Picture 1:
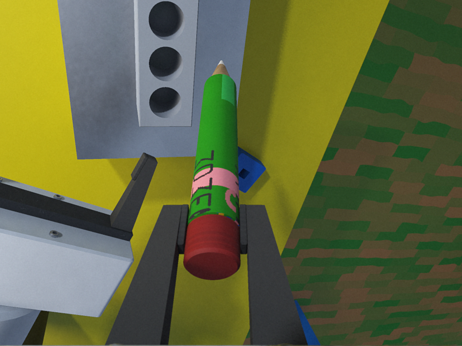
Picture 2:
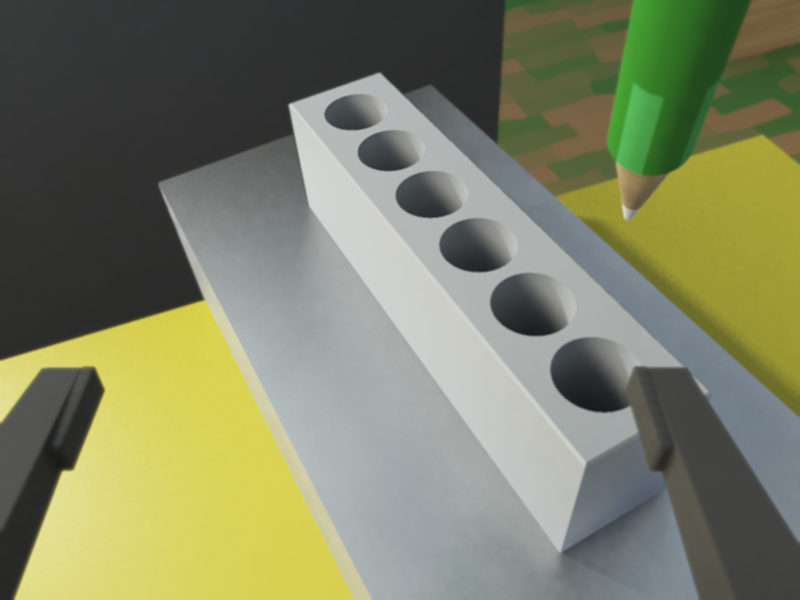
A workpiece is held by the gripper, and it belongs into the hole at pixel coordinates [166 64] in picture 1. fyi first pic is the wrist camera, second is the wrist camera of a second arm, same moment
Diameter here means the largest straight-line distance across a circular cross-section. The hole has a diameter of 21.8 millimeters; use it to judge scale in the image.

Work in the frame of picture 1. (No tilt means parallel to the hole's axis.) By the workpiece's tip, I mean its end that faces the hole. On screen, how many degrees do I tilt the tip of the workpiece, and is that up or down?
12°, down
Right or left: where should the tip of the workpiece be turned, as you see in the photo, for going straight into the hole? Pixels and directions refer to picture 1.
left
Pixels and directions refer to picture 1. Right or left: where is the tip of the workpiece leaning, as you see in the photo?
right
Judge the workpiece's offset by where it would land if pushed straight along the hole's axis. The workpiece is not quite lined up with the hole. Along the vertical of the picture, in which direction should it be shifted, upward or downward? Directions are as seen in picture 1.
Downward
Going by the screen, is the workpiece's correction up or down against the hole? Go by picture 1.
The correction is down on the screen.
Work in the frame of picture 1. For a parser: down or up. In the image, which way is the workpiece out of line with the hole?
up
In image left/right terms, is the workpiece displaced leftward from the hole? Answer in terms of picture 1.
No
